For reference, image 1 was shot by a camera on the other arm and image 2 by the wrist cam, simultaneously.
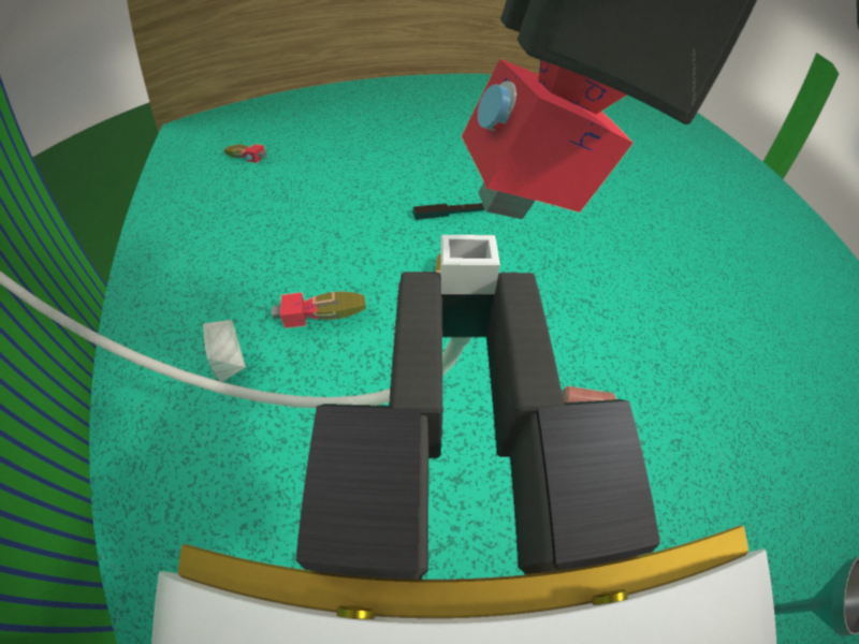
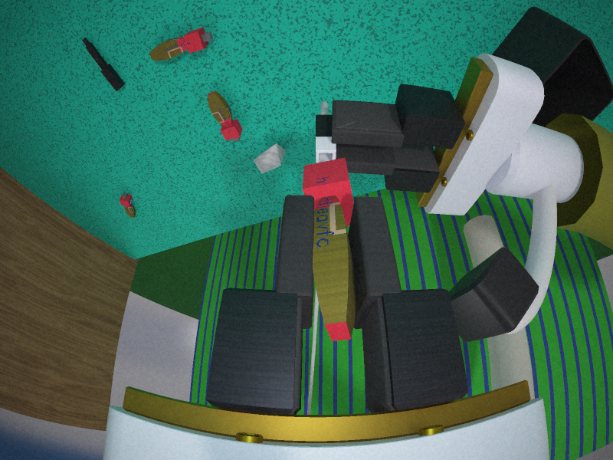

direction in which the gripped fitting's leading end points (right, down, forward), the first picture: [-0.35, 0.55, 0.76]
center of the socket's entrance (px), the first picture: (469, 248)
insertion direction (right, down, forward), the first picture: [0.00, 0.60, 0.80]
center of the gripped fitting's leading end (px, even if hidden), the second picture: (328, 172)
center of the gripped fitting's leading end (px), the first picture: (499, 206)
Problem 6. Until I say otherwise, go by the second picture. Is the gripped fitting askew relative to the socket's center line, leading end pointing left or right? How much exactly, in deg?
left, 1 degree
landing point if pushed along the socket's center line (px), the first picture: (493, 251)
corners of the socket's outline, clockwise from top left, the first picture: (448, 238), (488, 239), (491, 258), (449, 257)
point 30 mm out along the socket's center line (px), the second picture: (326, 220)
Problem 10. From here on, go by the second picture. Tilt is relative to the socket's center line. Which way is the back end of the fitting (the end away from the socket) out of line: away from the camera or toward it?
Toward it
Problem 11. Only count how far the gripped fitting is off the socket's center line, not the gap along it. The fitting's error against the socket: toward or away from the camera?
Toward
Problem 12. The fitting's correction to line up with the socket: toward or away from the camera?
Away
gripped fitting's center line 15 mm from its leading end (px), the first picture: (542, 138)
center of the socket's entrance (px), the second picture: (325, 159)
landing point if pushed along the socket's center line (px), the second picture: (328, 152)
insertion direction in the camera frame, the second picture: [0.02, -0.89, 0.46]
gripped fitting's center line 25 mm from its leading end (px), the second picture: (331, 211)
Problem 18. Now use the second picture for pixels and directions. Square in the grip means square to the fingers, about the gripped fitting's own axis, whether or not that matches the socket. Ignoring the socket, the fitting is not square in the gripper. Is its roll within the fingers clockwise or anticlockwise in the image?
Anticlockwise
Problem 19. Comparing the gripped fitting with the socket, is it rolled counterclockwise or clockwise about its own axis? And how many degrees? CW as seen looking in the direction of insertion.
counterclockwise, 12 degrees
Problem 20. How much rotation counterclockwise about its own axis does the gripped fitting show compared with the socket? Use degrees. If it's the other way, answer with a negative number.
12
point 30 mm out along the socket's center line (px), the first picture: (481, 101)
